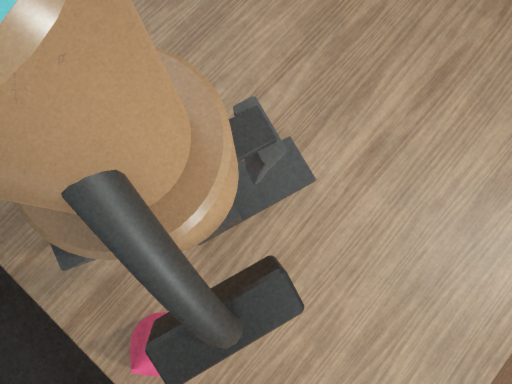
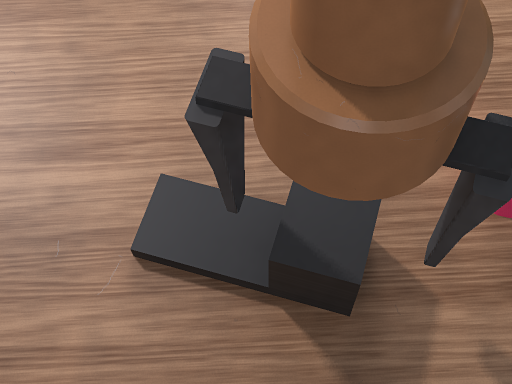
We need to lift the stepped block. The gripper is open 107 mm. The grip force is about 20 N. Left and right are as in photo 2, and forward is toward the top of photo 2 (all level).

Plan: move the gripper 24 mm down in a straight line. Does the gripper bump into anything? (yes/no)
no
